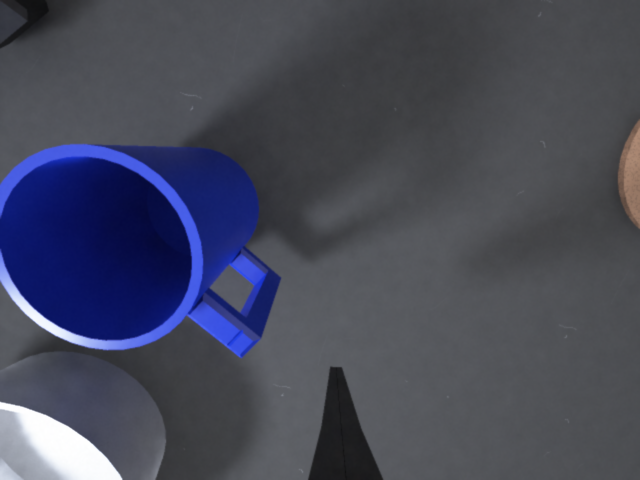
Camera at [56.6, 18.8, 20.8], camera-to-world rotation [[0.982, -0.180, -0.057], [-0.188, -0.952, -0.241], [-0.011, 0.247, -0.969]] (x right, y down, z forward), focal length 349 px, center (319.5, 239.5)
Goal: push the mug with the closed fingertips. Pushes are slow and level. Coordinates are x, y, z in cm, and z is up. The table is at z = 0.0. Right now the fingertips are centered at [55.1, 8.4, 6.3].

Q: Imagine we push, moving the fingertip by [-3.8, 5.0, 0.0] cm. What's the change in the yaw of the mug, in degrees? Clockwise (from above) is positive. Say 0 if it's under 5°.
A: 0

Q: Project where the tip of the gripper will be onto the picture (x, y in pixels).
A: [231, 295]

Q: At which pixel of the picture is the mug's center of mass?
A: [181, 230]

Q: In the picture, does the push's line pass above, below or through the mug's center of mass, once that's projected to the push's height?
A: Through it
